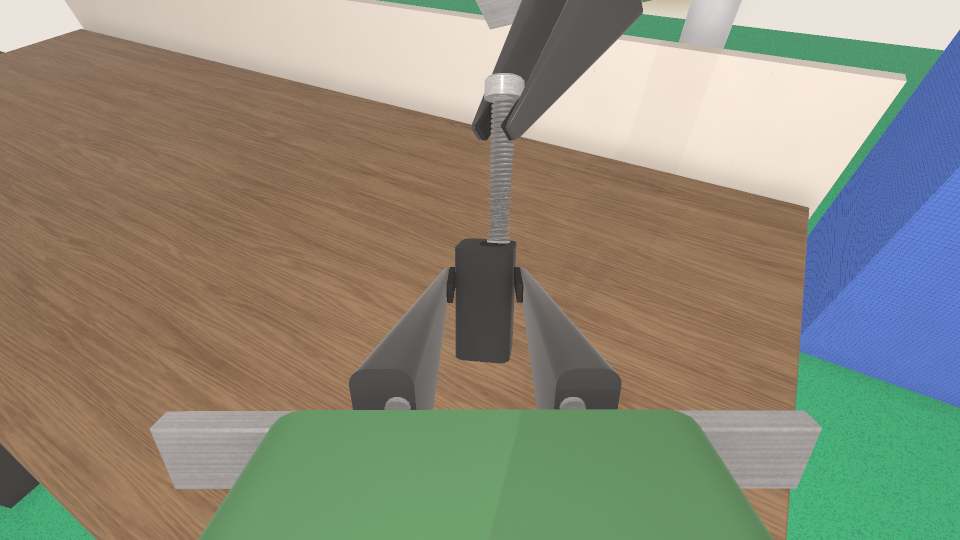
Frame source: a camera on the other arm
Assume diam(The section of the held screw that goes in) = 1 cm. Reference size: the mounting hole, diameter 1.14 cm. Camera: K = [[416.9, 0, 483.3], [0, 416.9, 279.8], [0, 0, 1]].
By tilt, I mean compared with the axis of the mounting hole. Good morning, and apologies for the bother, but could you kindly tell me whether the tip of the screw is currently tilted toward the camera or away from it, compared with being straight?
Toward
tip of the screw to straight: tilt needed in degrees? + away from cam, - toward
+8°
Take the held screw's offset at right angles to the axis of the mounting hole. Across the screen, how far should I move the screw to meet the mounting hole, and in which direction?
2.3 mm to the left
